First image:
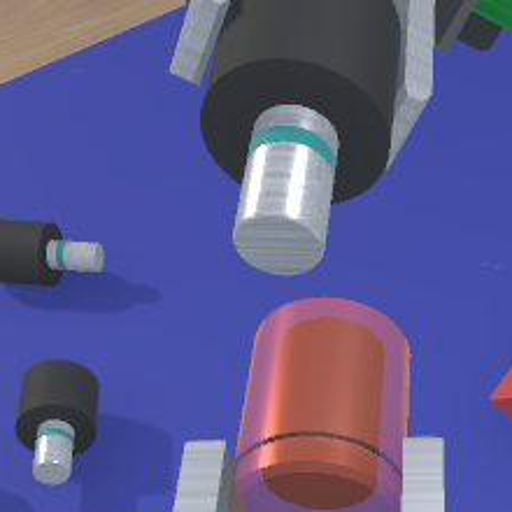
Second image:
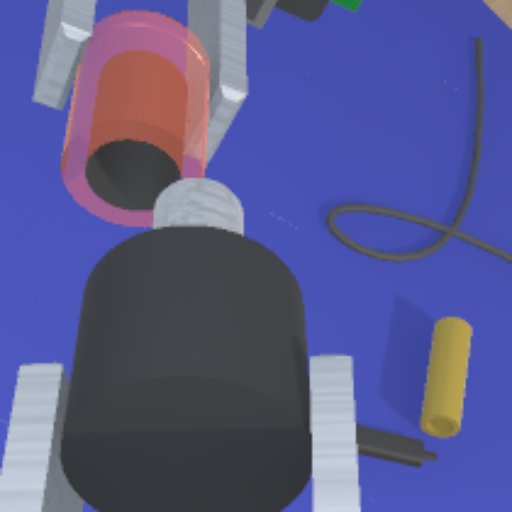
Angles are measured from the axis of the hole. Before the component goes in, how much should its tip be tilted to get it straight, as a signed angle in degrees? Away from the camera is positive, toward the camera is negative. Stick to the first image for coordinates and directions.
-7°
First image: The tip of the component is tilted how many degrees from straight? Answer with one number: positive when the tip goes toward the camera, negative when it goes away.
-7°
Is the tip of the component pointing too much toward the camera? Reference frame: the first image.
No
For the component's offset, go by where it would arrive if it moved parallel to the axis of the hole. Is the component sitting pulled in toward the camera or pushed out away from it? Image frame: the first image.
Pulled in toward the camera, 6.9 mm.
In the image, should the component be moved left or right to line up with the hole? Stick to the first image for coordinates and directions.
Right
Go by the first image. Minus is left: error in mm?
-9.5 mm
